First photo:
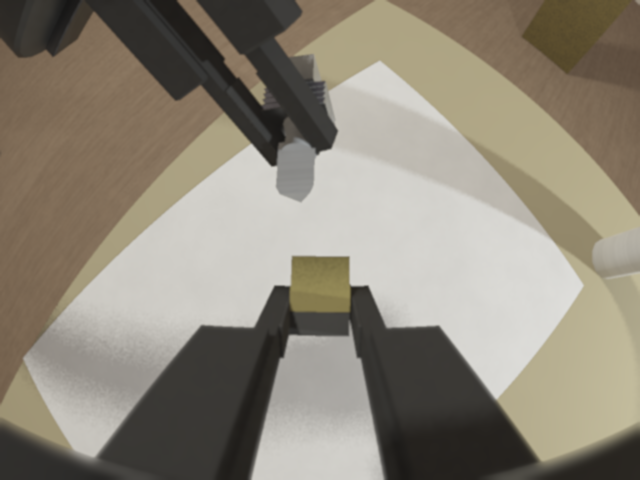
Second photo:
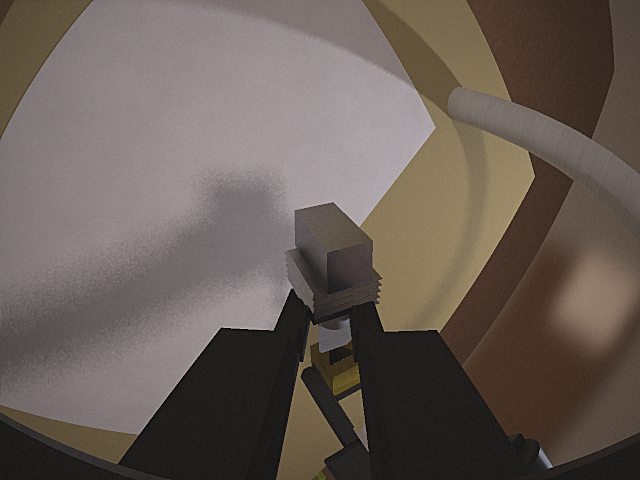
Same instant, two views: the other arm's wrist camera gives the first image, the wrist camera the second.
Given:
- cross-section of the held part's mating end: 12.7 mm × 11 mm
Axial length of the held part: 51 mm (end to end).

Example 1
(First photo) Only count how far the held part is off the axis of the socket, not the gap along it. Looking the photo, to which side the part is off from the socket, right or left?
Left
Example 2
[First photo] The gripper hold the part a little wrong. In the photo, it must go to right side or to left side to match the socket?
Right side
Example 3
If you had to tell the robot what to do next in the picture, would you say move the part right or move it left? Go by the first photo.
I'd say move it right.
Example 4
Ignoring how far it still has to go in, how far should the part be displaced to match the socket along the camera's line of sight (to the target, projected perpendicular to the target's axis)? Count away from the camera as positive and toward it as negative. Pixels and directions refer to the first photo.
+7 mm
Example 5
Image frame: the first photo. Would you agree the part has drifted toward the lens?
Yes
